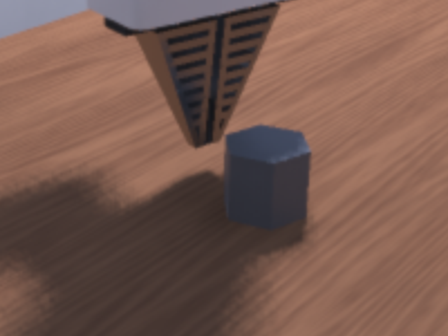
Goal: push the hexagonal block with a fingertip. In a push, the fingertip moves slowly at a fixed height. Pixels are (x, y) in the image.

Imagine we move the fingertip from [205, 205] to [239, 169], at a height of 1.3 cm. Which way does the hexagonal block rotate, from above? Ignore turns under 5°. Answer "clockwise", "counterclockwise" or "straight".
clockwise
